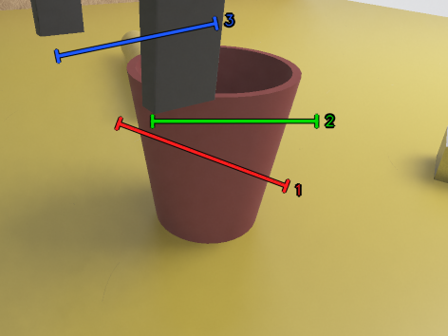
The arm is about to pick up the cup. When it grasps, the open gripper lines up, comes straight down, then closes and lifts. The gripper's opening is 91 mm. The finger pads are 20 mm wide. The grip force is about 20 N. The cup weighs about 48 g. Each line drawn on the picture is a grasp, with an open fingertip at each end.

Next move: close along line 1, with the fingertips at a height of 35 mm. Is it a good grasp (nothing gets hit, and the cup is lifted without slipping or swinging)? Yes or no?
Yes
